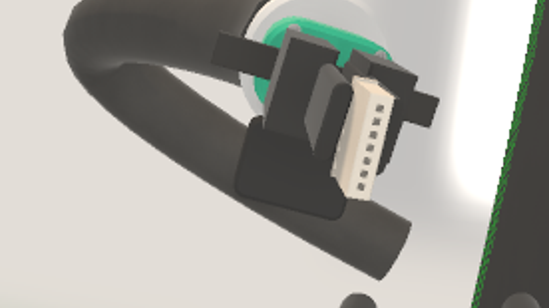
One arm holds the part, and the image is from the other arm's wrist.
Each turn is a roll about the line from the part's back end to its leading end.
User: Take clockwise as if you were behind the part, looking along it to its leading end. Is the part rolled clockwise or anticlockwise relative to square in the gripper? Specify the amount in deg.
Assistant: 5 degrees clockwise
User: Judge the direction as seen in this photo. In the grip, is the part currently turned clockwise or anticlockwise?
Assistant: Anticlockwise
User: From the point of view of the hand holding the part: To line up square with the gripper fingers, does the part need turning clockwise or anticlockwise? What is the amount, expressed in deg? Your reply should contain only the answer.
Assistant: 5 degrees anticlockwise
